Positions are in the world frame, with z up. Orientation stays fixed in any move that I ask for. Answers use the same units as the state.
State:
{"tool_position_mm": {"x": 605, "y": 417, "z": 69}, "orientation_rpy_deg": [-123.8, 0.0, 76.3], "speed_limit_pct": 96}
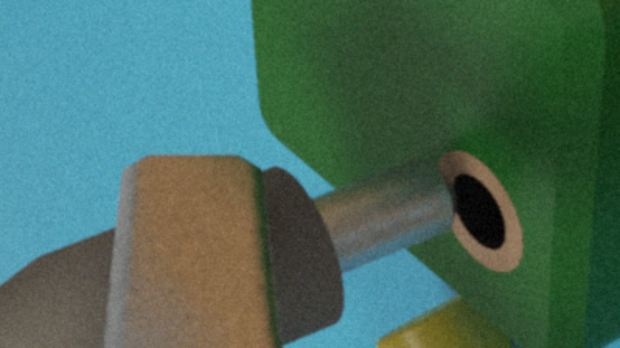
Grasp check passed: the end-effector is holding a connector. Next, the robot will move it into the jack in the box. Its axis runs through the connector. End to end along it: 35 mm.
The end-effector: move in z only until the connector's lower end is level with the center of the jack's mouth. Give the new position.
{"x": 605, "y": 417, "z": 68}
